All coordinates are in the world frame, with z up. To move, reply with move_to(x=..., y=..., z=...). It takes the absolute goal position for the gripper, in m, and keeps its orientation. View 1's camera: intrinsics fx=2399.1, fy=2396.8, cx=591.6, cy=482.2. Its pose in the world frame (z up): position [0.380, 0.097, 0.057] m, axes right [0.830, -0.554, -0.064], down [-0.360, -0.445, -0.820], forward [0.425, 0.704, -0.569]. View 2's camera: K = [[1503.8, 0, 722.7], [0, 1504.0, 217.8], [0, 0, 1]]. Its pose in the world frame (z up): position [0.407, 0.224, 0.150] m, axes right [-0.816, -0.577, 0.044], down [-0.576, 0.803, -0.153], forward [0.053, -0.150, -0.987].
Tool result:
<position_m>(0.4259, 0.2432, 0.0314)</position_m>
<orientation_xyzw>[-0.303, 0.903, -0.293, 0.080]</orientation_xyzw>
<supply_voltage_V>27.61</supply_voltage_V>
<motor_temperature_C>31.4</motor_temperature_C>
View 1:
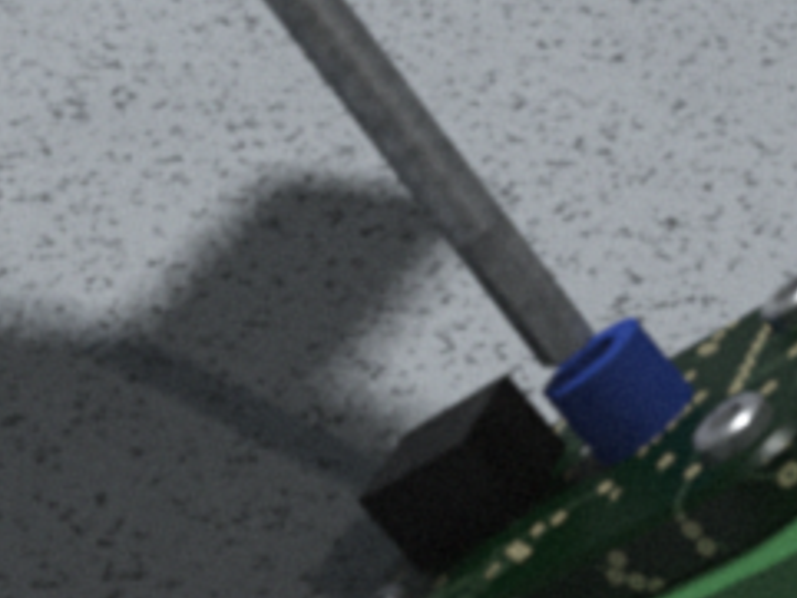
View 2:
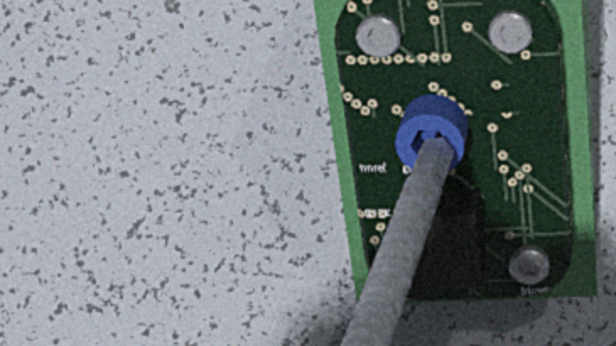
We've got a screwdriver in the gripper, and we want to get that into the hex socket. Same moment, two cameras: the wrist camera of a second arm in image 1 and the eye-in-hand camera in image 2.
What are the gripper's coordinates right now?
(0.4259, 0.2432, 0.0314)
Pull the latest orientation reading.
[-0.303, 0.903, -0.293, 0.080]
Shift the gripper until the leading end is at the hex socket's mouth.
move_to(x=0.4272, y=0.2431, z=0.0306)
